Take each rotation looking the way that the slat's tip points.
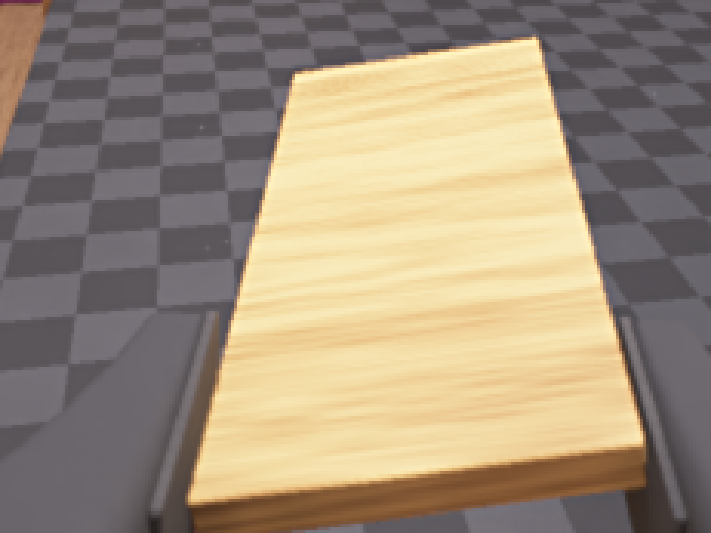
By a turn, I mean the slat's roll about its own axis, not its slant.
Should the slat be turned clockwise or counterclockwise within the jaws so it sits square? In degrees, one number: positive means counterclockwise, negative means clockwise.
-10
